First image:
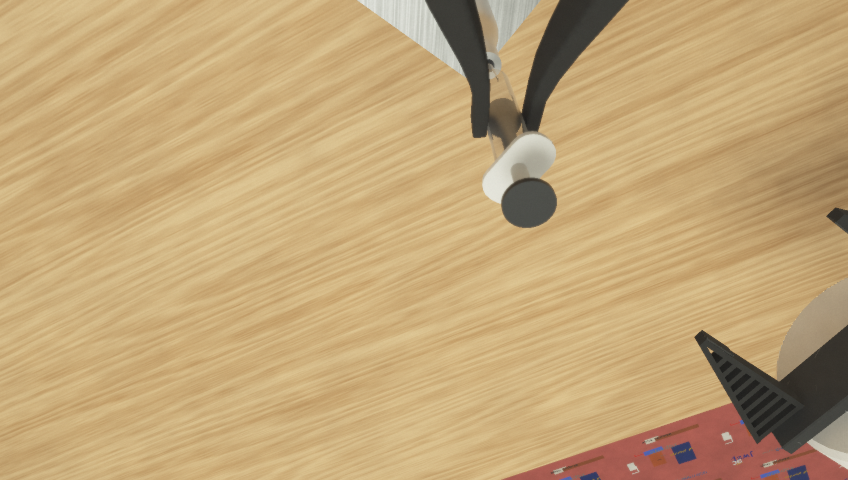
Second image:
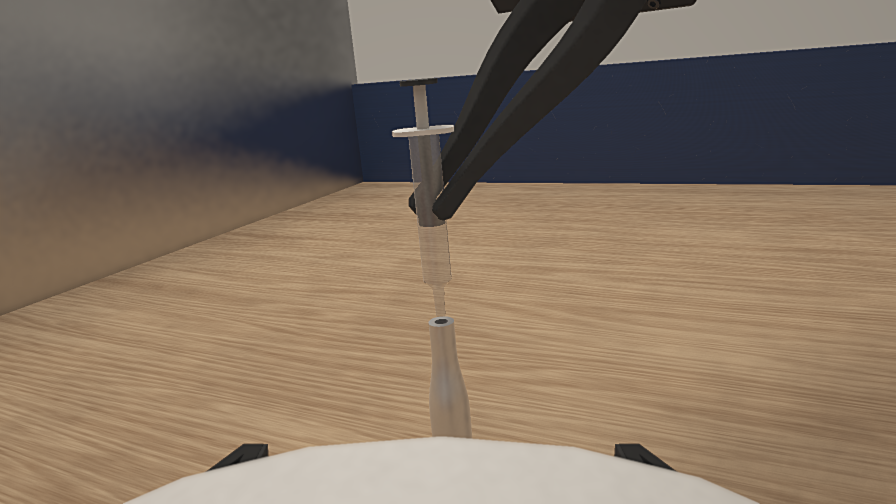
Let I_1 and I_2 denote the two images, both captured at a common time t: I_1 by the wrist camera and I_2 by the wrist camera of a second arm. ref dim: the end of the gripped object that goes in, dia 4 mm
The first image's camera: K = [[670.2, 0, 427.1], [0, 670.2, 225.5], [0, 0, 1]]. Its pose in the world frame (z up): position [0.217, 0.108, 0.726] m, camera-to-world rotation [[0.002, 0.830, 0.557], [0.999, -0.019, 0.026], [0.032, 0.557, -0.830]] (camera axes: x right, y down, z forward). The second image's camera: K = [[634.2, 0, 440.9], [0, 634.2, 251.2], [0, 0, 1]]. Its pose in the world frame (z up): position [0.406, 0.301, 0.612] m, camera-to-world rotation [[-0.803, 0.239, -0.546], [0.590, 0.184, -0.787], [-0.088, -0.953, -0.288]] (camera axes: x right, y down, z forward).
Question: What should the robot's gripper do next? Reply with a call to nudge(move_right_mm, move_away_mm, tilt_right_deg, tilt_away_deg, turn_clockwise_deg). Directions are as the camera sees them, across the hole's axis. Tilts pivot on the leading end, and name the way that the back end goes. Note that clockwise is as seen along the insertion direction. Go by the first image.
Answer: nudge(0.0, 0.1, 0, 0, 0)
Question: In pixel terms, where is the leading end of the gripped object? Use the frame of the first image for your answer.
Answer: (488, 68)
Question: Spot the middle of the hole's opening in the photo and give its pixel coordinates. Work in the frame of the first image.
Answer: (487, 66)
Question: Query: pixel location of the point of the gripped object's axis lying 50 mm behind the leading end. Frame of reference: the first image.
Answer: (510, 142)
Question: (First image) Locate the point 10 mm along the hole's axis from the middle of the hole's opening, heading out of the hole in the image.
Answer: (490, 78)
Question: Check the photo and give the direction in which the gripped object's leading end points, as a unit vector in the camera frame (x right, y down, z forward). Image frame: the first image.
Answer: [-0.04, -0.56, 0.83]
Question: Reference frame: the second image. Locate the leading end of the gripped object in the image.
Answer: (440, 315)
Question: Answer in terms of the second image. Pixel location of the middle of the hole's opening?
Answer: (441, 321)
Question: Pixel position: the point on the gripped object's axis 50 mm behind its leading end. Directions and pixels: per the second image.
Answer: (427, 172)
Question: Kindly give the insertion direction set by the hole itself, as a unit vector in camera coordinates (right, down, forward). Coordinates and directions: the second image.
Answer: [0.09, 0.95, 0.29]
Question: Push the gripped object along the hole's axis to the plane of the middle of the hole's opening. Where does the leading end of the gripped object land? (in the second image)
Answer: (441, 321)
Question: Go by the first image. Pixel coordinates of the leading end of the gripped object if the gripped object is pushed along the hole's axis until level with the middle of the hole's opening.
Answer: (487, 65)
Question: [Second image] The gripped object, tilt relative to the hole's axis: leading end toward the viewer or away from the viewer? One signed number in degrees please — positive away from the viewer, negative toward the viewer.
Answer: 0
